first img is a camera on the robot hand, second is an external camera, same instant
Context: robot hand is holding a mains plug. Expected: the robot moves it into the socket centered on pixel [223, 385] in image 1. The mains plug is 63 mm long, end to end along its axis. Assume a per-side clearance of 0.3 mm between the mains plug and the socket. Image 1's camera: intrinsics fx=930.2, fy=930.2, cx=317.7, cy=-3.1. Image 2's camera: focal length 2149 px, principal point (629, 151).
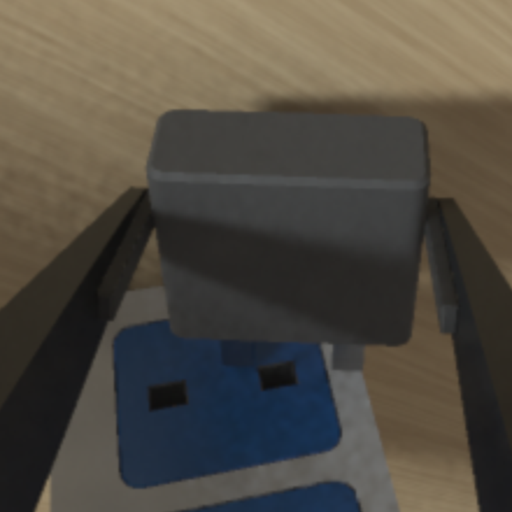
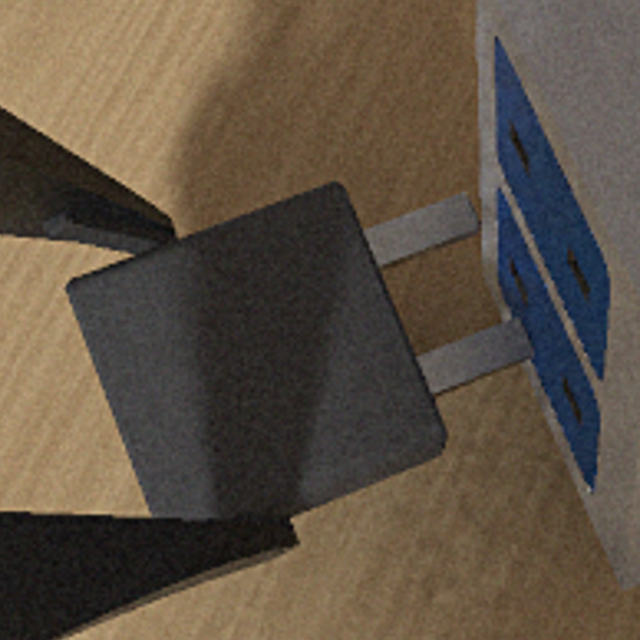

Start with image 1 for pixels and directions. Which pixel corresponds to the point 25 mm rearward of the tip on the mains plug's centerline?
(292, 286)

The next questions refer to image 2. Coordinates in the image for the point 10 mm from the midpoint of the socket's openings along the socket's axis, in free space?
(484, 362)

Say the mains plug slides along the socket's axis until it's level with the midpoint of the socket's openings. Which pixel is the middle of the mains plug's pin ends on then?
(511, 270)

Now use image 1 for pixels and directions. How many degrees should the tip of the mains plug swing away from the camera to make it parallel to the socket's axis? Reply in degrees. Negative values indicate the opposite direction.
+1

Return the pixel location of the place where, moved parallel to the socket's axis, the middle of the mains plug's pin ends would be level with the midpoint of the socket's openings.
(292, 365)

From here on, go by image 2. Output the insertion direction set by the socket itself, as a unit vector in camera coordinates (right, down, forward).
[0.92, -0.31, 0.25]

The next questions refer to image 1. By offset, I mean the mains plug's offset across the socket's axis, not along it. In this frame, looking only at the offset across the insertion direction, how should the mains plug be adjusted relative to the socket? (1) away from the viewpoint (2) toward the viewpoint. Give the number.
2

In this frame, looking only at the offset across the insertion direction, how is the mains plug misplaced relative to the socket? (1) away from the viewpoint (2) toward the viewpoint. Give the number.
1

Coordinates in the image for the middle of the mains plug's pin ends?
(293, 360)

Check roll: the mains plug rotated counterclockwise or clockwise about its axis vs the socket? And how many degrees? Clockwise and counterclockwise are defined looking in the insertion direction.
15° clockwise

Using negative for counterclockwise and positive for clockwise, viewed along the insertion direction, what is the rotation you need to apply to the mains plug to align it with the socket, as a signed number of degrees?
-15°

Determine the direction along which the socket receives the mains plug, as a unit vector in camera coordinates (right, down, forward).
[-0.05, 0.78, 0.62]

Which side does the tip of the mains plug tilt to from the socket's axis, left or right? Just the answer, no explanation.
right

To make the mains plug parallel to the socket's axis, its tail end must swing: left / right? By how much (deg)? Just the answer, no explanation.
2° right

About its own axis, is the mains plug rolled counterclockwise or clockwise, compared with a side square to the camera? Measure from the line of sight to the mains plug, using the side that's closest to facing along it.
clockwise

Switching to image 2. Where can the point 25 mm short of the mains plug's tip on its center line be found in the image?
(353, 331)

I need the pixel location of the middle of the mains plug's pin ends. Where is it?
(501, 273)

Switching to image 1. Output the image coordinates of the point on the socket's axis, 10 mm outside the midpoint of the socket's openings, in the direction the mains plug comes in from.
(222, 357)

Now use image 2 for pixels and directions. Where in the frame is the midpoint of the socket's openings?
(545, 340)

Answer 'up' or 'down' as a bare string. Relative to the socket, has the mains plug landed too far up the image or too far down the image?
up

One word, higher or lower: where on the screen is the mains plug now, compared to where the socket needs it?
higher
